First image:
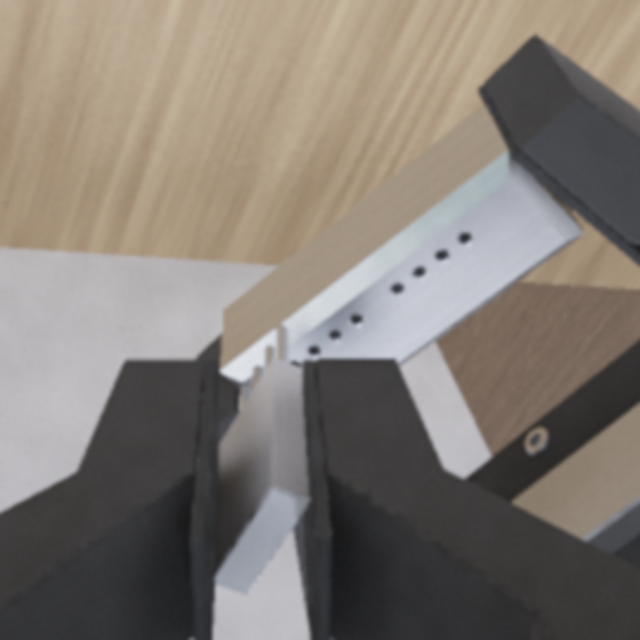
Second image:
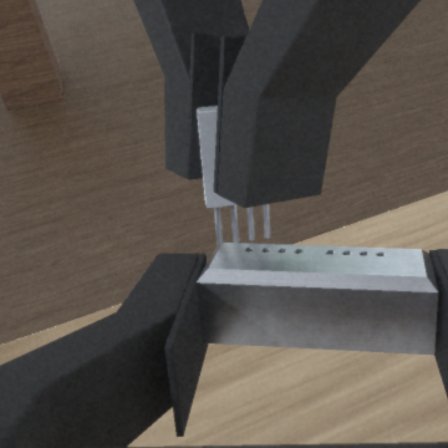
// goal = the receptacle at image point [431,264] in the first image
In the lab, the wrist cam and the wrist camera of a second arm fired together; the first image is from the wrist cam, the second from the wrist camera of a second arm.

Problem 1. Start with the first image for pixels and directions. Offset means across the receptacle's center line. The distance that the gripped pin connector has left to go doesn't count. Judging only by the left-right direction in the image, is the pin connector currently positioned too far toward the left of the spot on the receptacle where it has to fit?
Yes
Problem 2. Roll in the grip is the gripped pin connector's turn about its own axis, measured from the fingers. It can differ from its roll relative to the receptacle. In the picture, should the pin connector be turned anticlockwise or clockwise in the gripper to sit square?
anticlockwise
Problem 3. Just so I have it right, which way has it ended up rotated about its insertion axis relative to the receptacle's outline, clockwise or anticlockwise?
Anticlockwise
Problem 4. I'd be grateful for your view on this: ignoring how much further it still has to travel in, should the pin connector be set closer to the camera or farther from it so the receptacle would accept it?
closer
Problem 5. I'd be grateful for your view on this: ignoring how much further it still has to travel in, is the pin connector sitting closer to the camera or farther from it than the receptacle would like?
farther
